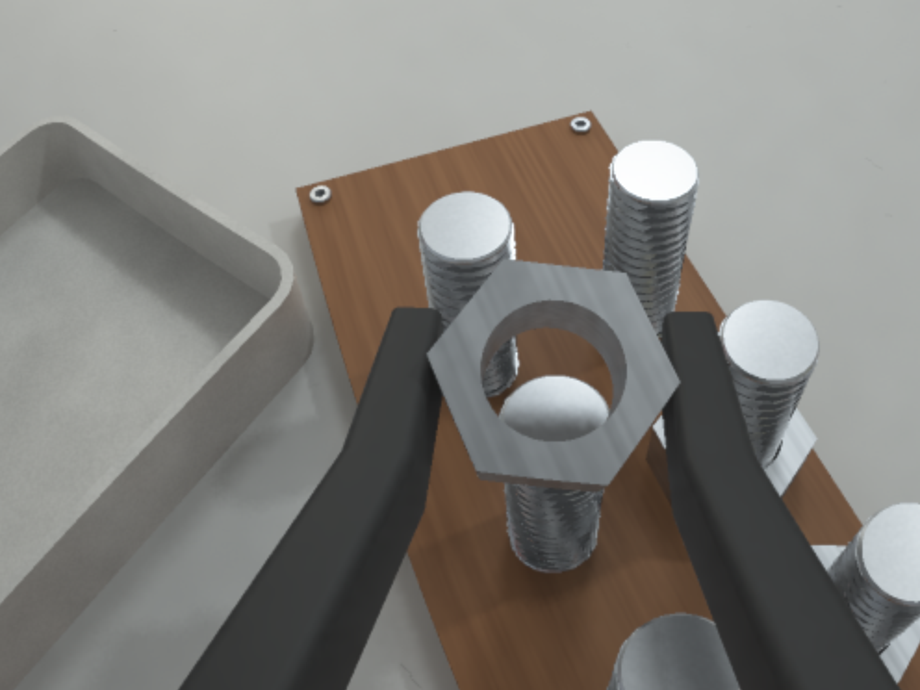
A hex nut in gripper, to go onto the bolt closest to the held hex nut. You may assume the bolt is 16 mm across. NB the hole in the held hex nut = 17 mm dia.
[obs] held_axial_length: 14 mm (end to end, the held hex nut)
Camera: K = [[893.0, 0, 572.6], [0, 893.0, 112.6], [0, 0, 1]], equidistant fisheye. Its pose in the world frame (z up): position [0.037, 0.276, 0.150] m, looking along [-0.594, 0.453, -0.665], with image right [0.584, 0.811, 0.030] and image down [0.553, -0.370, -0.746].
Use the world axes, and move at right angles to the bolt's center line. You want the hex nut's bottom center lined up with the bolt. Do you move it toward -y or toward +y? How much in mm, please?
+y, 1 mm

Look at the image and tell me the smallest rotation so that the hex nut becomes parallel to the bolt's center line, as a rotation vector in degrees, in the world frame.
[-10, -18, 0]

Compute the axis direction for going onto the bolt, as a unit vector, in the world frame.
[0.00, 0.00, -1.00]

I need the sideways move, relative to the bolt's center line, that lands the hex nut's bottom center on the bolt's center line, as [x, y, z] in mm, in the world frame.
[0.7, 0.9, 0.0]

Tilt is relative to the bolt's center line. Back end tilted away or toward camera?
toward

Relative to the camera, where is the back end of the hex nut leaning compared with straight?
Toward the camera

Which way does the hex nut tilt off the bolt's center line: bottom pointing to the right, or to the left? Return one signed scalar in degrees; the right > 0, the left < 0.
-3

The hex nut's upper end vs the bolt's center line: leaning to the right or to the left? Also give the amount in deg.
Right, 3 degrees

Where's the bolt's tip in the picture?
(556, 420)

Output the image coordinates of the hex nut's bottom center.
(548, 390)

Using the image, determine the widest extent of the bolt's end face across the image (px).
105 px

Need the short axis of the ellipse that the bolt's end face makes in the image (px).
90 px

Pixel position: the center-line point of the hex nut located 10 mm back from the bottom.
(552, 375)

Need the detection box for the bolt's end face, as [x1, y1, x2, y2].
[503, 376, 608, 467]

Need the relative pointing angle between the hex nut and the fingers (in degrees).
56 degrees

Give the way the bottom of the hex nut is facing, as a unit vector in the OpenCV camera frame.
[-0.08, 0.47, 0.88]

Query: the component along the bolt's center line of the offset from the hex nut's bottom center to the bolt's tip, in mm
8 mm

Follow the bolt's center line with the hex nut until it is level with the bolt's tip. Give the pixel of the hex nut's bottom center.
(547, 420)
